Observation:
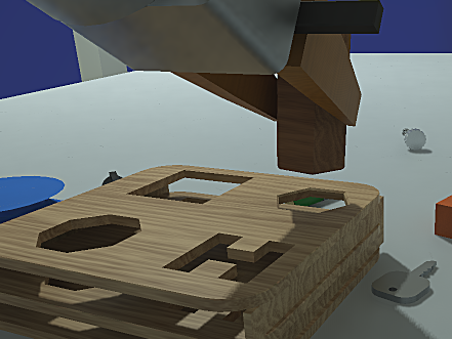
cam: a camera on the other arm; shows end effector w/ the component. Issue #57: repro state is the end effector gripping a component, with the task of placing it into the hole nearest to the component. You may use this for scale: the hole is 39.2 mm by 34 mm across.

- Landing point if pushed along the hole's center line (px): [311, 201]
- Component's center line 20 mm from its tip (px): [310, 123]
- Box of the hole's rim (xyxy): [278, 188, 347, 212]
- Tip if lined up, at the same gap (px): [311, 163]
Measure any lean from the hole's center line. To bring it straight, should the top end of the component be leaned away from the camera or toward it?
Lean it 2 degrees away from the camera.
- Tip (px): [309, 164]
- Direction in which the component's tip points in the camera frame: [-0.05, 0.92, 0.39]
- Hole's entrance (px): [312, 199]
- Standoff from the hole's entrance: 19.0 mm
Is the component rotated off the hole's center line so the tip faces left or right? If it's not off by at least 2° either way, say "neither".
Left
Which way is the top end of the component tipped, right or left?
It's tipped right.
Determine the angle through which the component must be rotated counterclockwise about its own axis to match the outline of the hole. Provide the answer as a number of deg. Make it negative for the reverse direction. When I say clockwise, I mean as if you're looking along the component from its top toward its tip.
0
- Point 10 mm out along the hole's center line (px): [311, 180]
